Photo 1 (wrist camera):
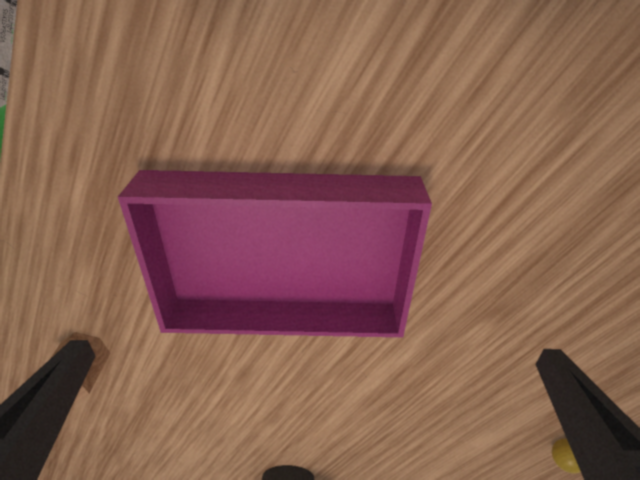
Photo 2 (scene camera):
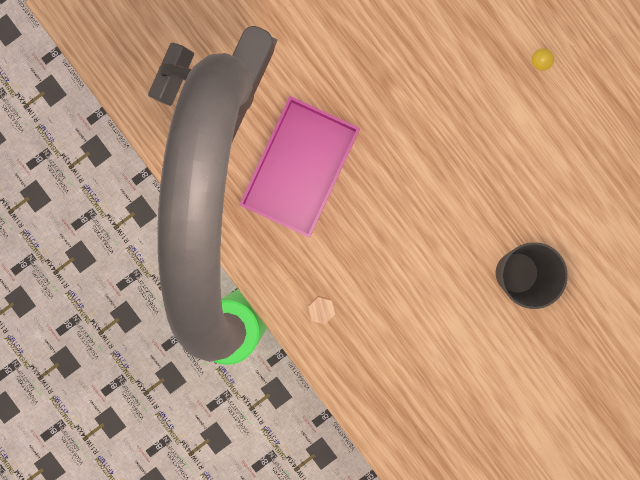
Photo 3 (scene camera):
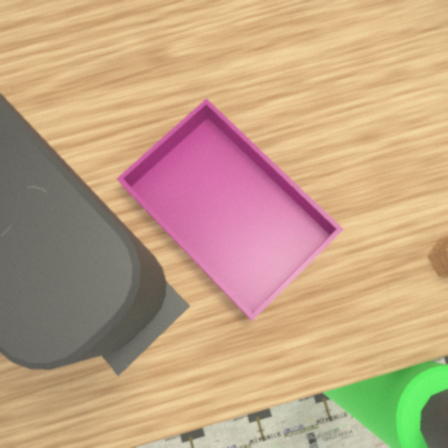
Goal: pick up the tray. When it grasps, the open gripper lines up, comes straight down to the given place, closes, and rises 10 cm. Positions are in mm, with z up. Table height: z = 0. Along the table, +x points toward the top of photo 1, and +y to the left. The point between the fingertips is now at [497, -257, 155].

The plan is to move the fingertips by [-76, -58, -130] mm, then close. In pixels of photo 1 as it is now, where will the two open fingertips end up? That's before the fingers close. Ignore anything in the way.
[328, 256] and [503, 260]

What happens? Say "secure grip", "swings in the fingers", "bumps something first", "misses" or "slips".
secure grip

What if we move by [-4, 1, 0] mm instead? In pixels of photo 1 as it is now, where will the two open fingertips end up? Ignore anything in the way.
[94, 357] and [532, 366]

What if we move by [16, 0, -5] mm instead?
[78, 282] and [552, 291]

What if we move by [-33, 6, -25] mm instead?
[141, 352] and [458, 358]

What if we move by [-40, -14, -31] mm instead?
[207, 350] and [505, 355]

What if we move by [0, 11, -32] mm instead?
[103, 262] and [456, 269]
